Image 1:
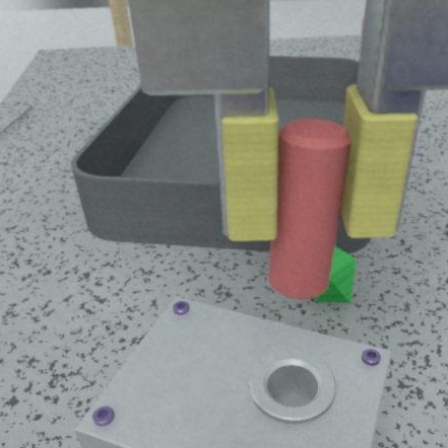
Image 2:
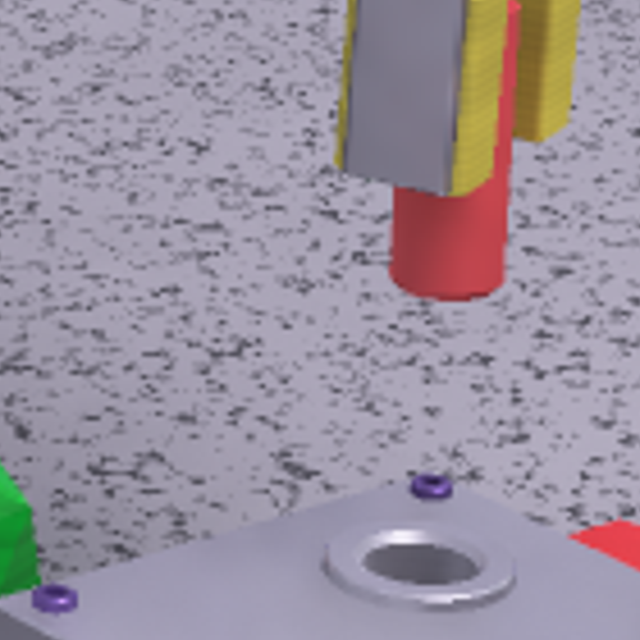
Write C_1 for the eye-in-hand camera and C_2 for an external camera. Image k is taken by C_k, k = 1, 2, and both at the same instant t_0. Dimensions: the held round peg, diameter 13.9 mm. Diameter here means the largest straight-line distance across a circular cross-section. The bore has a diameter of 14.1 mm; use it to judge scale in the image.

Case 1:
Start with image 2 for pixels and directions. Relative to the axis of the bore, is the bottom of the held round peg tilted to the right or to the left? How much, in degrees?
2° right
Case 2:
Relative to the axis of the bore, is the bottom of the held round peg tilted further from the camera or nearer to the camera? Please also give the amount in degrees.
4° nearer
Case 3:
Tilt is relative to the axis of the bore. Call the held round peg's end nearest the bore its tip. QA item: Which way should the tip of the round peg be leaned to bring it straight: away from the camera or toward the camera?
The tip should be leaned 4° away from the camera.
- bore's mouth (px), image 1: (292, 382)
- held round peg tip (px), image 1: (298, 284)
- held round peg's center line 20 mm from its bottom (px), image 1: (306, 207)
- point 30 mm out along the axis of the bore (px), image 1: (296, 301)
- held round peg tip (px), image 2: (446, 288)
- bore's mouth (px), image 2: (420, 557)
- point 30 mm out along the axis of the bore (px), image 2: (441, 331)
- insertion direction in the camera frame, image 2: [-0.11, 0.93, 0.36]
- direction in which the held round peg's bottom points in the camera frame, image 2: [-0.08, 0.96, 0.29]
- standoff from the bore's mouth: 35.5 mm
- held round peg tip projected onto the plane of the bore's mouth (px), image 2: (421, 557)
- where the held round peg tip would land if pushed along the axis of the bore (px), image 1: (293, 382)
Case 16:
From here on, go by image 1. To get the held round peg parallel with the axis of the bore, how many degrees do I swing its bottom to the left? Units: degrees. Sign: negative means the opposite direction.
-3
